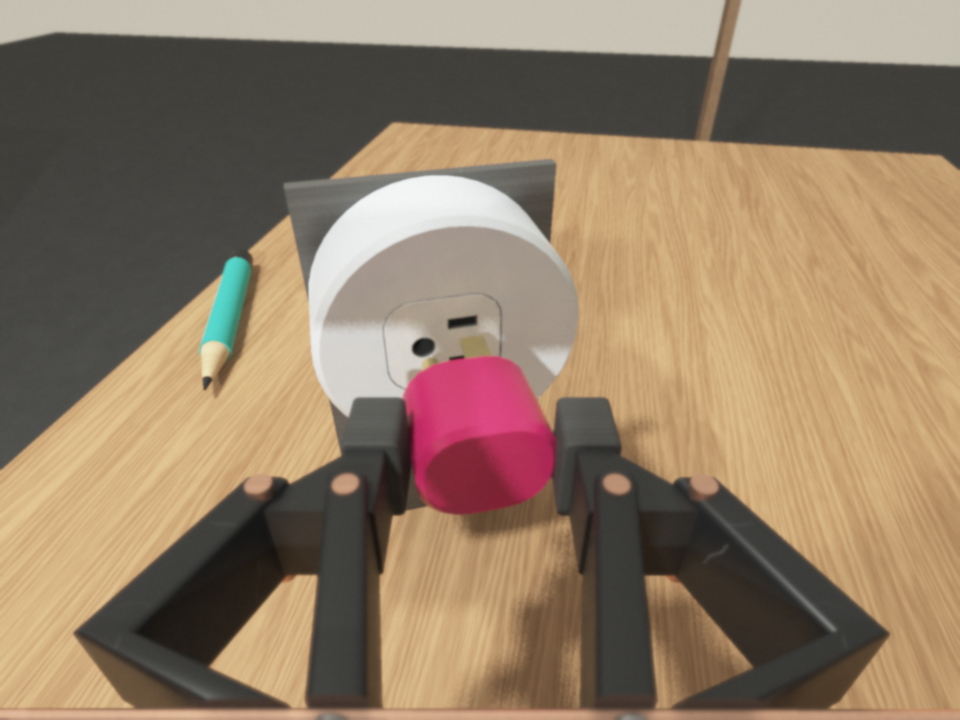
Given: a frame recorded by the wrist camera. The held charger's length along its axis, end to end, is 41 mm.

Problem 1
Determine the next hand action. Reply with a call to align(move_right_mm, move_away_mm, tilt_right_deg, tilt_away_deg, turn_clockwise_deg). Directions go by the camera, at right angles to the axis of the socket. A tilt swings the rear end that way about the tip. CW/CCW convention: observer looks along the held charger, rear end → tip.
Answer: align(-0.4, -0.1, 1, 2, -1)
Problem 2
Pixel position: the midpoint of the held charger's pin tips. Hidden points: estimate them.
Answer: (452, 360)
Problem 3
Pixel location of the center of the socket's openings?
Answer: (444, 344)
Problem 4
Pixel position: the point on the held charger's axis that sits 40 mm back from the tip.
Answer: (488, 470)
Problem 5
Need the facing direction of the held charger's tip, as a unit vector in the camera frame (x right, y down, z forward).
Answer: [-0.23, -0.57, 0.79]
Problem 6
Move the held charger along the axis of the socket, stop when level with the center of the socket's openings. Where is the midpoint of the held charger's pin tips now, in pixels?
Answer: (446, 344)
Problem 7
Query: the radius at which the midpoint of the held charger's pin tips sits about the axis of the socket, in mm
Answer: 0.4 mm
